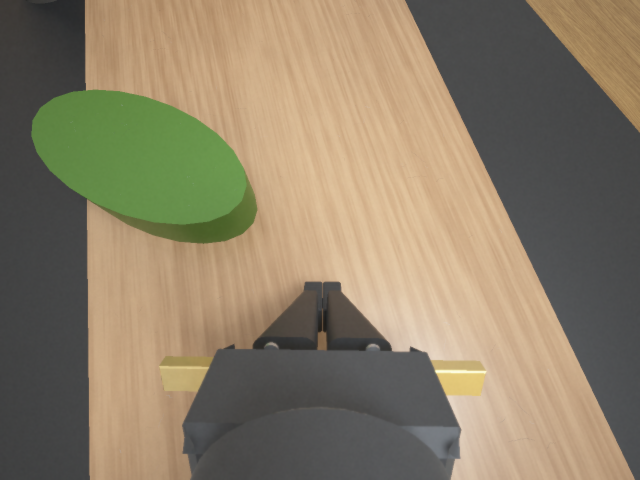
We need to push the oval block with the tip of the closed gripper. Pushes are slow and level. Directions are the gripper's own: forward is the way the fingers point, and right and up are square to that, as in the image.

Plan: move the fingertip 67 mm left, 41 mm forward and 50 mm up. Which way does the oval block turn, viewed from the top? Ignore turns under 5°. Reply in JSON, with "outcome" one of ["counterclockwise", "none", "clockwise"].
{"outcome": "counterclockwise"}

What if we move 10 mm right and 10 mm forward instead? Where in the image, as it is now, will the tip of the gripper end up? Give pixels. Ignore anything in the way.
[340, 283]

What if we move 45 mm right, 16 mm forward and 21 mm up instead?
[404, 244]
